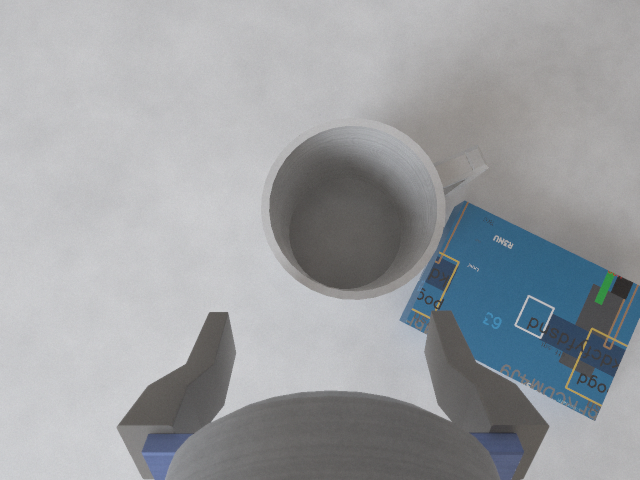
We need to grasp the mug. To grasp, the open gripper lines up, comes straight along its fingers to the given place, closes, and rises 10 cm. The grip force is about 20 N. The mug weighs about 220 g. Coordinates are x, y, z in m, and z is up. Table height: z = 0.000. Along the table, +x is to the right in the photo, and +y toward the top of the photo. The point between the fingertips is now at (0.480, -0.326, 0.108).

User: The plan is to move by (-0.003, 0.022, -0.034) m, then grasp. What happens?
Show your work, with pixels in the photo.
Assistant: Open fingertips: (244, 276) and (402, 274)
Their height above the table: 0.074 m
Way in: a finger hits the mug at (410, 277).
Answer: A finger hits the mug on the way in.

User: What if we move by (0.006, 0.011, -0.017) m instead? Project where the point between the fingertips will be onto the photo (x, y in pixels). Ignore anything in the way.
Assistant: (344, 301)

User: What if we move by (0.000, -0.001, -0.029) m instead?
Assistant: (329, 328)
